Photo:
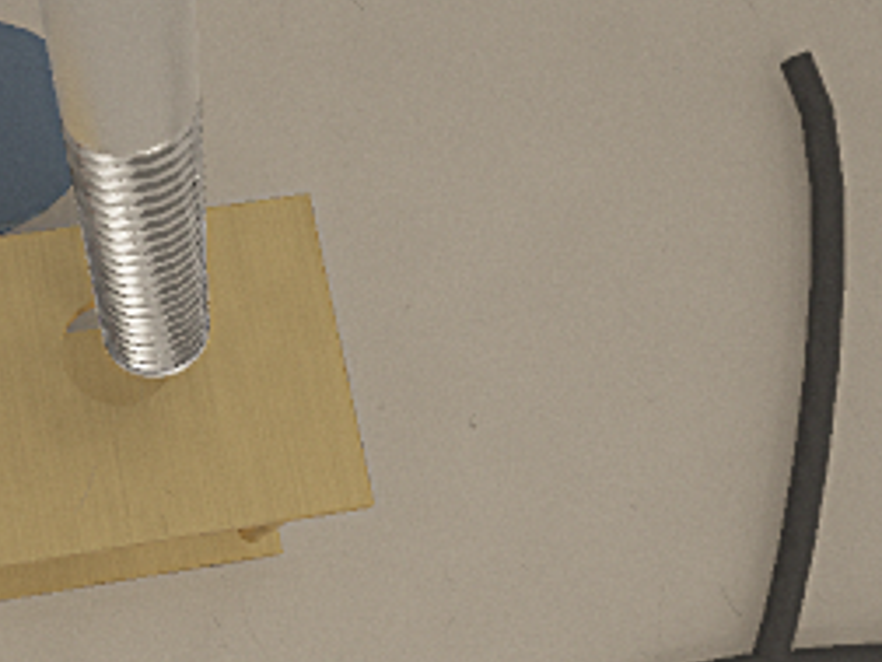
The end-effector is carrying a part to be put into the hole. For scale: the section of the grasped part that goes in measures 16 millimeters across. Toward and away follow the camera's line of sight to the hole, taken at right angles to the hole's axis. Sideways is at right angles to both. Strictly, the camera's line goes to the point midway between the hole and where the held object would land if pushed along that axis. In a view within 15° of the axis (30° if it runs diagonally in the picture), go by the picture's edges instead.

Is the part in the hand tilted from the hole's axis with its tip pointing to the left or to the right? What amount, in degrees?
Right, 15 deg

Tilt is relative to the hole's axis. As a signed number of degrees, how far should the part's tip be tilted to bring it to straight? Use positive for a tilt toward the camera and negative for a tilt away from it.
-8°

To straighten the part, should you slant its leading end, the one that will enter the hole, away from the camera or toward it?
away
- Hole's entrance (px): [118, 350]
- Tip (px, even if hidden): [156, 332]
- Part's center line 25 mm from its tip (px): [145, 237]
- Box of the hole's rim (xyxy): [61, 295, 174, 405]
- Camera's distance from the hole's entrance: 21.0 cm
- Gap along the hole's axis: 11.2 mm
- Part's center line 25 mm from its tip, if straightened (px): [182, 277]
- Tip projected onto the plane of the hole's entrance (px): [146, 352]
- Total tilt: 17 deg
